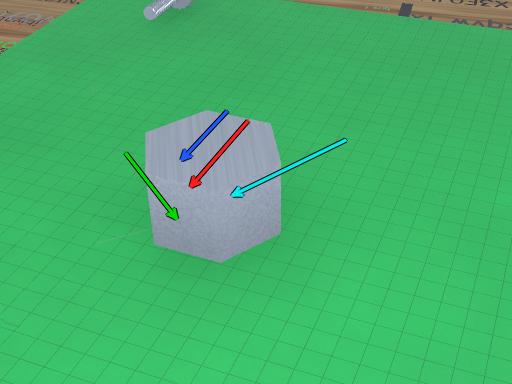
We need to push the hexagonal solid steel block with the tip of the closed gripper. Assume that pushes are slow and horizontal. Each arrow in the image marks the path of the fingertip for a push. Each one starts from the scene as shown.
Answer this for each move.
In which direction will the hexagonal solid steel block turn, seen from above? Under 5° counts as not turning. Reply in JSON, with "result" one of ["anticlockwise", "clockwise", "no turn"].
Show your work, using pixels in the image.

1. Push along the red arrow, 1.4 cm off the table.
Center of mass: (213, 183)
Path: (247, 121) to (191, 186)
Looking along the push, its line passes 0.7 cm right of the center of mass.
Pushing on the right turns it counterclockwise.
Answer: {"result": "anticlockwise"}

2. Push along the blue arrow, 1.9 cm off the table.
Center of mass: (213, 183)
Path: (226, 111) to (182, 159)
Looking along the push, its line passes 1.4 cm right of the center of mass.
Pushing on the right turns it counterclockwise.
Answer: {"result": "anticlockwise"}
